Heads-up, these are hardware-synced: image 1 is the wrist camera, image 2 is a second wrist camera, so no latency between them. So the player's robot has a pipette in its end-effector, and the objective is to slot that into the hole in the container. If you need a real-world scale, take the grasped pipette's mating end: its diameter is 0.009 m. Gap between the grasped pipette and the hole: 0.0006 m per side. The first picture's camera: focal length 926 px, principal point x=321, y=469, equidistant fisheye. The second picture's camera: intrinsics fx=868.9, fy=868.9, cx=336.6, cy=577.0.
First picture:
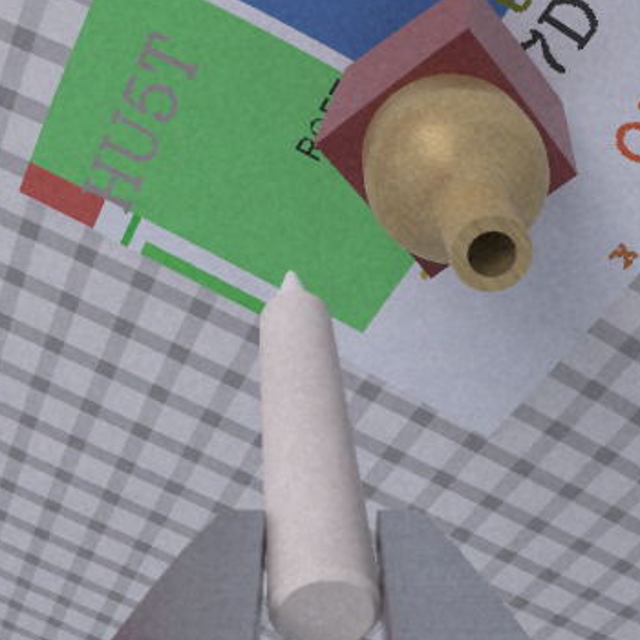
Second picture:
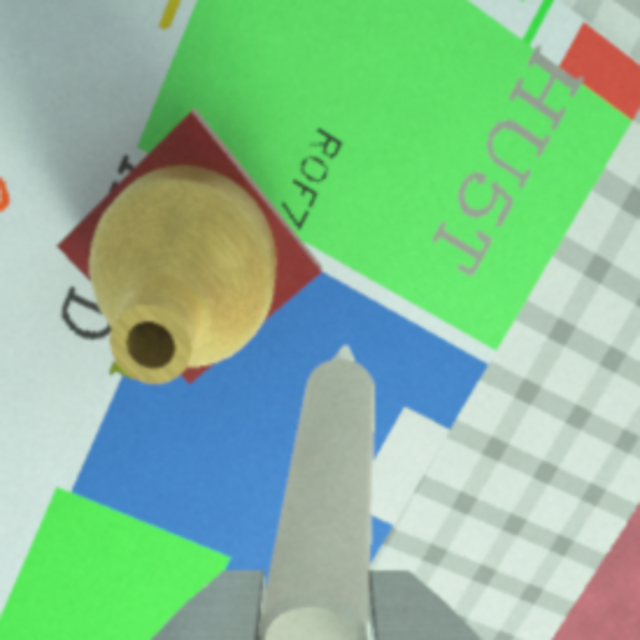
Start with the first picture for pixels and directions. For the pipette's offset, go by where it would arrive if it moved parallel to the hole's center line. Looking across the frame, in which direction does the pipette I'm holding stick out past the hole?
To the left.
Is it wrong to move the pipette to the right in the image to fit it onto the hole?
No
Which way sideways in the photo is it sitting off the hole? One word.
left
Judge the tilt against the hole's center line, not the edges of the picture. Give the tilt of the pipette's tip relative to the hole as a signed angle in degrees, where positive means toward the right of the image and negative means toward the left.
-4.0°
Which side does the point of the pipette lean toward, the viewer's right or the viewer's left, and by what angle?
The viewer's left, 4.0°
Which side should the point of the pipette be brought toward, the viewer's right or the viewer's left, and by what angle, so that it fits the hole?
The viewer's right, 4.0°
